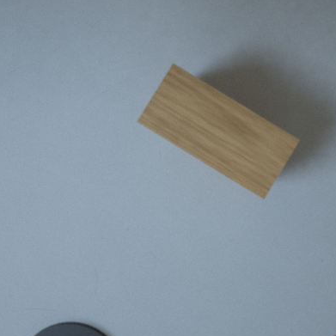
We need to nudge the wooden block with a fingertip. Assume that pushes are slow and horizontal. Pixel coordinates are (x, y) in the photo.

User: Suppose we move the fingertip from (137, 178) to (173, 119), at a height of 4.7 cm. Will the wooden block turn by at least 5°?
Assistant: Yes

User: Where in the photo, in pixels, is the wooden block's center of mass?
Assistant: (218, 132)

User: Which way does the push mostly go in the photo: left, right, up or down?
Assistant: up
